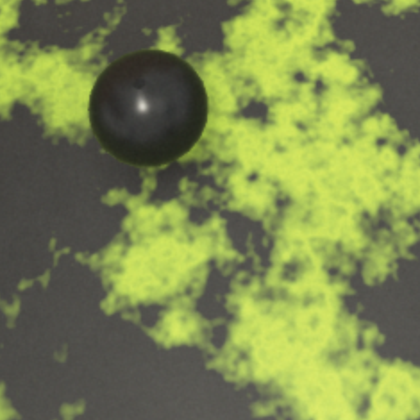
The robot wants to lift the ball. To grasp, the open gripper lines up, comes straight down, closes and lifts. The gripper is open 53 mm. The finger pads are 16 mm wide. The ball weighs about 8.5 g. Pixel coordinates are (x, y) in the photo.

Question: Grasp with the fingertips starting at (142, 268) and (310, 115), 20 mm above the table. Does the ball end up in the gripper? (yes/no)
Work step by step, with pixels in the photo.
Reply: Way in: clear.
Between the pads: nothing. They close 9 mm to the side of it.
Answer: no
